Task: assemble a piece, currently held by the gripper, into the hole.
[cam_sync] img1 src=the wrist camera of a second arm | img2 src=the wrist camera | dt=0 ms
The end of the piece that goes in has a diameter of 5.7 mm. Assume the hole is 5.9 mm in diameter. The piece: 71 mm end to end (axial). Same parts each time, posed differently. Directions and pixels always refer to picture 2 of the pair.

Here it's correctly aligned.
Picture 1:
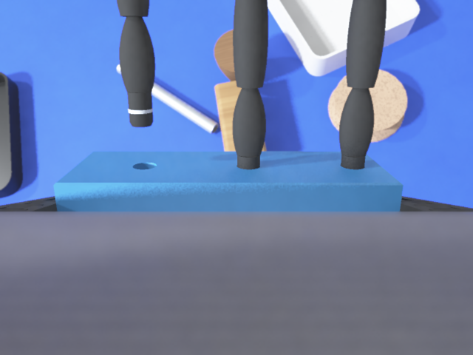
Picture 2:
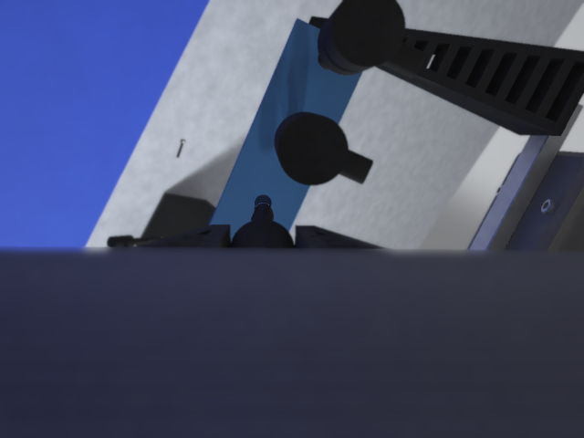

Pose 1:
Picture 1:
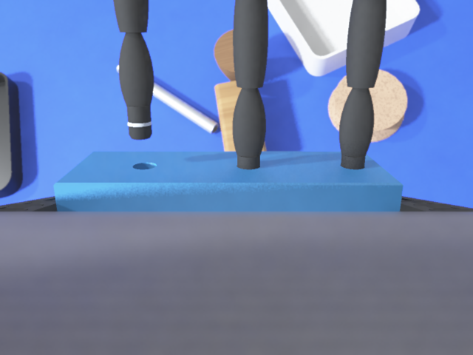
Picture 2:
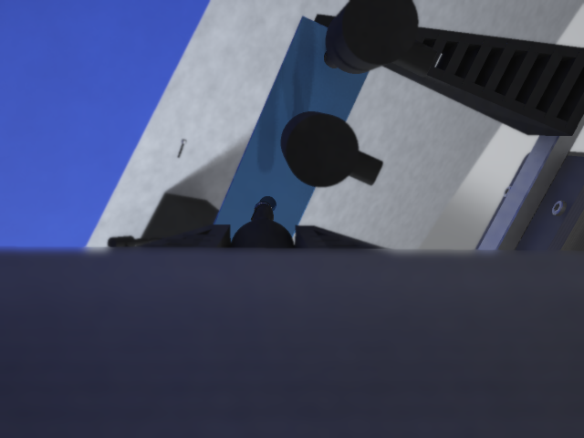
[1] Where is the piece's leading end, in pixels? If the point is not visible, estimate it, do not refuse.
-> (263, 209)
